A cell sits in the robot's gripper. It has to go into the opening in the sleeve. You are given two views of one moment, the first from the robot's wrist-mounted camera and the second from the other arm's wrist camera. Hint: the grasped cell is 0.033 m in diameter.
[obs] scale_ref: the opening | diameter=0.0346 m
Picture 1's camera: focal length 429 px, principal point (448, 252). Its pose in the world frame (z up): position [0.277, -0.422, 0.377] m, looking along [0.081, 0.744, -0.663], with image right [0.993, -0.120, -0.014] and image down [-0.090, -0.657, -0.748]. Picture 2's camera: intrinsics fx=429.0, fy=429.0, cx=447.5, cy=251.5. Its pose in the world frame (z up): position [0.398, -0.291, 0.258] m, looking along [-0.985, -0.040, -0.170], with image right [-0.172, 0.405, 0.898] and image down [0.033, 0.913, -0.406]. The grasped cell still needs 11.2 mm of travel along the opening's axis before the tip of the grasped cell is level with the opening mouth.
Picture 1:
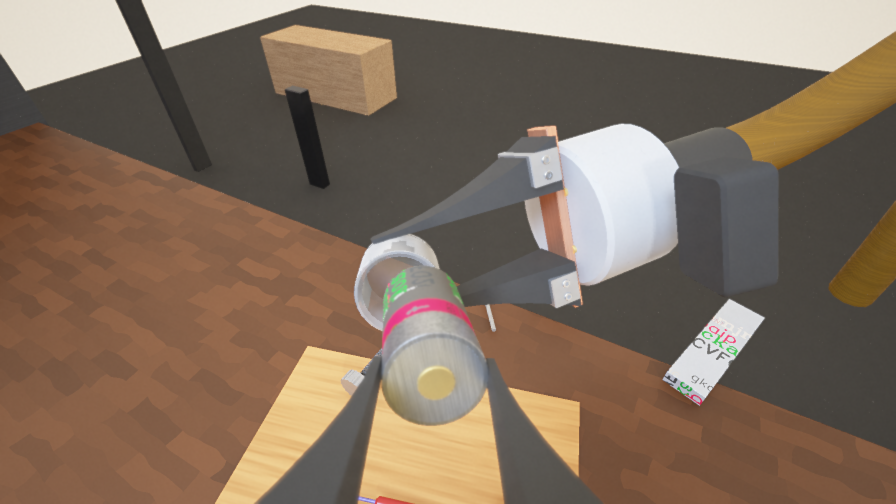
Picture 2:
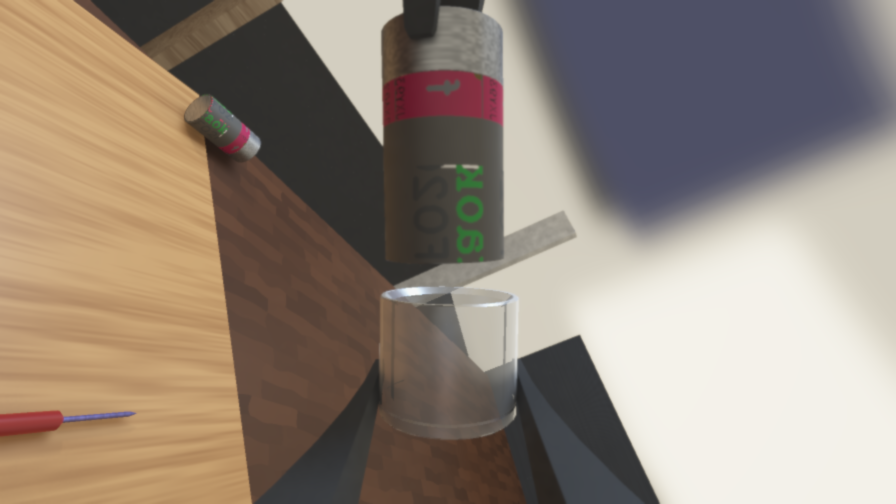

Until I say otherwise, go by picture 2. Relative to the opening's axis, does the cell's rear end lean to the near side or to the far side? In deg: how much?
Near side, 1.3 deg

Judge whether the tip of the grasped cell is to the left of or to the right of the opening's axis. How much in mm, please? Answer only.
Left, 1 mm

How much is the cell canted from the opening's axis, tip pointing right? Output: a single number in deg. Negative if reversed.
+1.7

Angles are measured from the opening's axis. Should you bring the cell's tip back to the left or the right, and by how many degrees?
The left, 1.7°

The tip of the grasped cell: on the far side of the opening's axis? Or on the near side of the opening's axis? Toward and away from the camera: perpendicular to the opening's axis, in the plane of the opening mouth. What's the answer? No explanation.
Near side

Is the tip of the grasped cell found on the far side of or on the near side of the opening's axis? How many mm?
Near side, 9 mm
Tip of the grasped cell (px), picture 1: (421, 300)
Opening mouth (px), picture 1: (399, 293)
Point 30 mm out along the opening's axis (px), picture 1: (399, 321)
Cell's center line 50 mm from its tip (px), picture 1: (432, 362)
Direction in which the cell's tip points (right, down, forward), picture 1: [-0.13, -0.30, 0.95]
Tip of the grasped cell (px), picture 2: (445, 259)
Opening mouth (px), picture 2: (449, 294)
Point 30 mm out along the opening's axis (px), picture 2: (451, 195)
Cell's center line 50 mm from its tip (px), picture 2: (442, 77)
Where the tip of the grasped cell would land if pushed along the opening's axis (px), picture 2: (444, 299)
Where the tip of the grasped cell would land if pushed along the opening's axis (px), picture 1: (420, 291)

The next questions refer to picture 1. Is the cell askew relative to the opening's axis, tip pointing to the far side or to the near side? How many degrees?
Near side, 1.4 deg

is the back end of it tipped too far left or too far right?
right

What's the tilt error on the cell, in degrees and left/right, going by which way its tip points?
1.6° left
